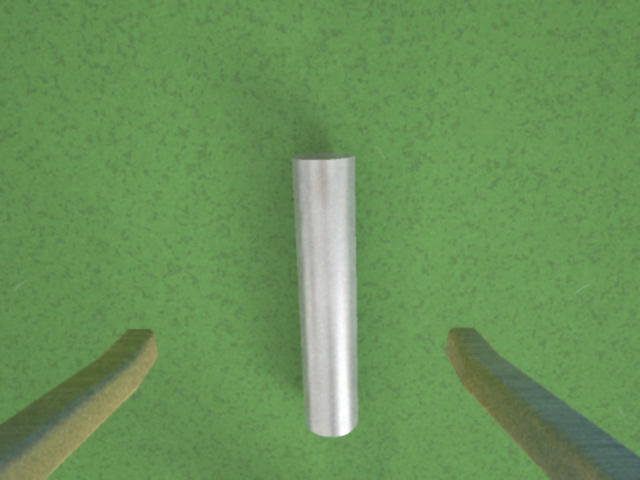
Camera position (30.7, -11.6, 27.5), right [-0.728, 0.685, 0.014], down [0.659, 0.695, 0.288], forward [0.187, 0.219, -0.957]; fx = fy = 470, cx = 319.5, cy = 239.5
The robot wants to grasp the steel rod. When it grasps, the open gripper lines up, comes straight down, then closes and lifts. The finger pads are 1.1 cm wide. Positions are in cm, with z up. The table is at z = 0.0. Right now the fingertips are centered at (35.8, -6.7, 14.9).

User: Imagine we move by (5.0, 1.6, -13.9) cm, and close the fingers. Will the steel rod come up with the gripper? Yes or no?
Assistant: No
